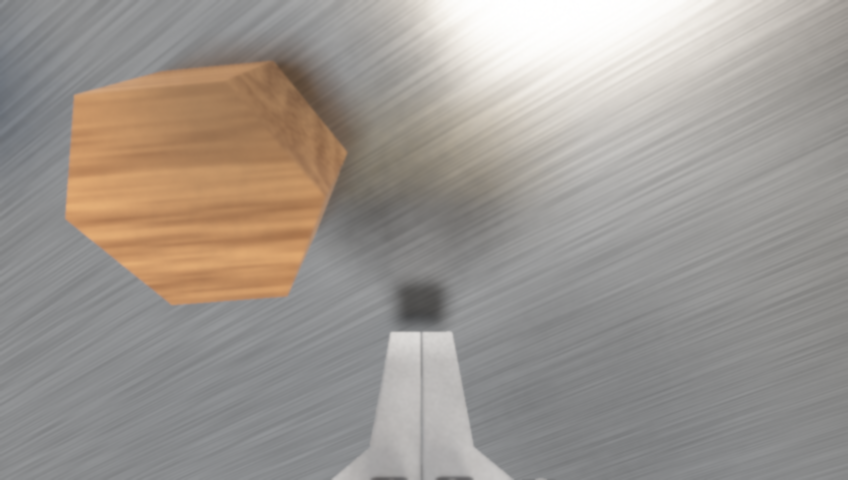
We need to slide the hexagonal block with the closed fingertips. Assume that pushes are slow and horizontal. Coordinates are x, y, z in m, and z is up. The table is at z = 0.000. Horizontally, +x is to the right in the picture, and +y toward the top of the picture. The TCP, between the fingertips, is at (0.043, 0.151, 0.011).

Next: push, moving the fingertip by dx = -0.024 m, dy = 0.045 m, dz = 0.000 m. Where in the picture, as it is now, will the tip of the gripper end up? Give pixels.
(308, 199)

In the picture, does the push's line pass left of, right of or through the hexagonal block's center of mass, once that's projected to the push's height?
Right of it

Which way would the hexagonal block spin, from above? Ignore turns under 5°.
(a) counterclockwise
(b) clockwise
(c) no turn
a
